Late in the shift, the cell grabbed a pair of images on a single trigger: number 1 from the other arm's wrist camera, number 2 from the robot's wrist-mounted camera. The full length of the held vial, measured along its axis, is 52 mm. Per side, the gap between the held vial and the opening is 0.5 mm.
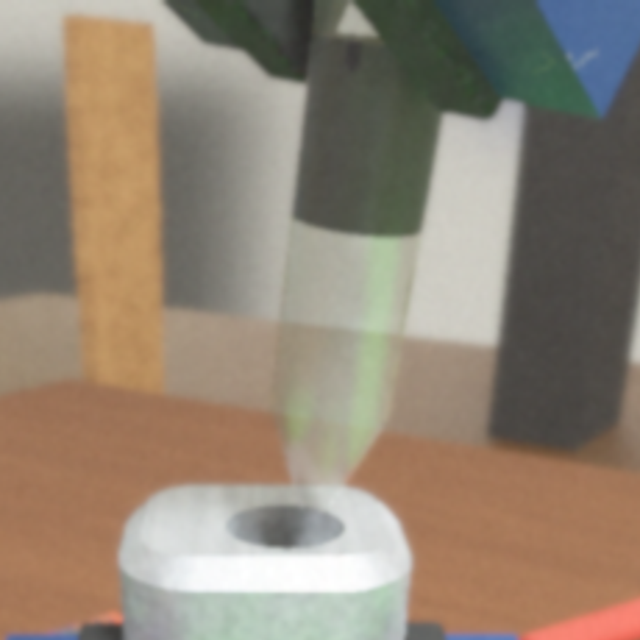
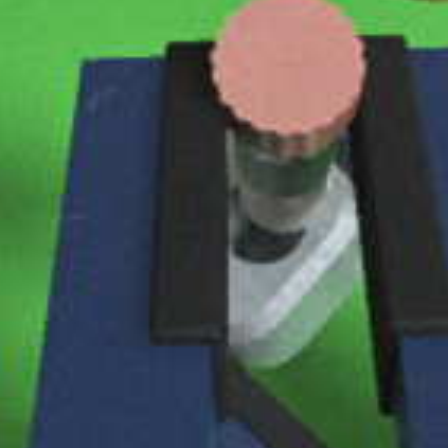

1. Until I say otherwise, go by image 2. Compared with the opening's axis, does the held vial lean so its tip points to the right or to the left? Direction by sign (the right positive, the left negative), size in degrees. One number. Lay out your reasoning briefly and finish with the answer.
Tip at x=282, y=208
50 mm back along its center line: x=287, y=68
If it were straight, that would be at x=214, y=75
The difference has a component of 72.5 px to the right
At about 11.29 px/mm, that's 72.5 / 11.29 = 6.4 mm
Its rear end leans asin(6.4 / 50) = 7° that way, so its tip points to the left
Final answer: -7
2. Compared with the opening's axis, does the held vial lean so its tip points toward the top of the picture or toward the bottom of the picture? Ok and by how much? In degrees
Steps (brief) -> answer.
Tip at x=282, y=208
50 mm back along its center line: x=287, y=68
If it were straight, that would be at x=214, y=75
The difference has a component of 5.5 px toward the top of the picture
At about 10.72 px/mm, that's 5.5 / 10.72 = 0.5 mm
Its rear end leans asin(0.5 / 50) = 1° that way, so its tip points toward the bottom of the picture
Final answer: 1 deg down
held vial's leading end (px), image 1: x=314, y=506
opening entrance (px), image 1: x=285, y=525
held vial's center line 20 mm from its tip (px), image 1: x=346, y=290
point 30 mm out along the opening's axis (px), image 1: x=293, y=186
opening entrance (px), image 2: x=262, y=219
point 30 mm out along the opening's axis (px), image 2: x=223, y=156
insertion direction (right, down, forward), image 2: [0.12, 0.33, 0.94]
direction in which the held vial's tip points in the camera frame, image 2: [-0.01, 0.34, 0.94]
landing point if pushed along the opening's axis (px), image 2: x=285, y=212
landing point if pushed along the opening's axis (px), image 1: x=313, y=531
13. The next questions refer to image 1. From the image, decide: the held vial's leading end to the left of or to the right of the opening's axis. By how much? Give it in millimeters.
2.7 mm right
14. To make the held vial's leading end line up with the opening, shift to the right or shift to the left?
left
